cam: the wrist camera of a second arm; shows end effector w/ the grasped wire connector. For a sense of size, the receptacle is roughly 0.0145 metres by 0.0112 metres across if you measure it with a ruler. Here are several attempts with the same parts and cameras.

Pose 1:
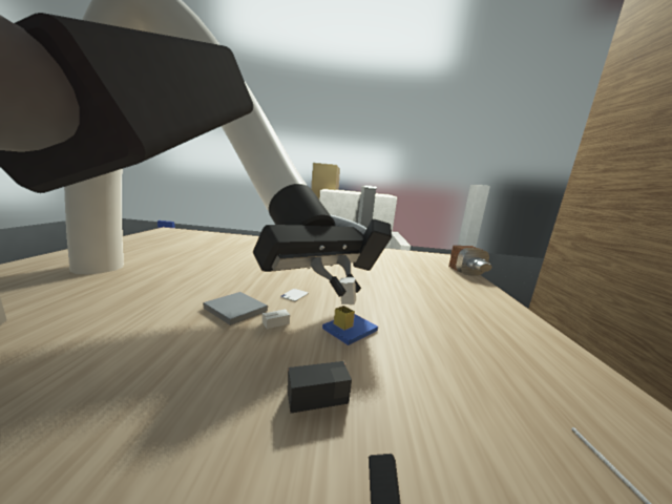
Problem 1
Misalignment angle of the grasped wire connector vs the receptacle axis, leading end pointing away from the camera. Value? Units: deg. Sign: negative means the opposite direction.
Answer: +4
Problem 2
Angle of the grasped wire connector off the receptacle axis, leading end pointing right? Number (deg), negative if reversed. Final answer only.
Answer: +10

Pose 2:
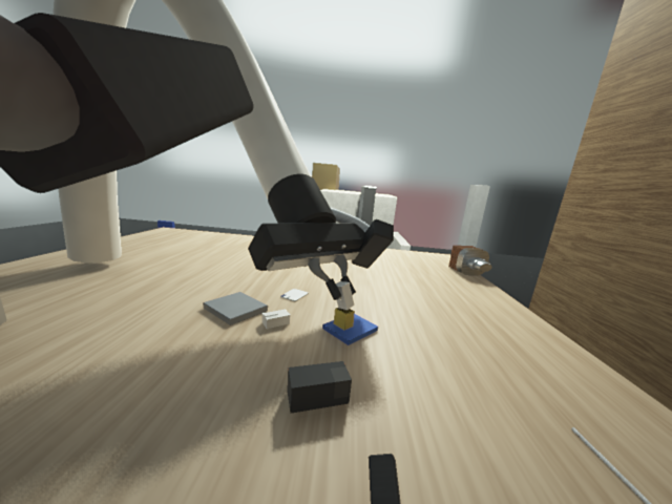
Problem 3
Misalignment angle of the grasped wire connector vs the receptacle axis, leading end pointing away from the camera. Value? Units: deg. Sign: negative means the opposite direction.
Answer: -1
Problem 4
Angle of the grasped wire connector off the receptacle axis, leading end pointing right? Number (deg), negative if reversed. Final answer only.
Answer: +19
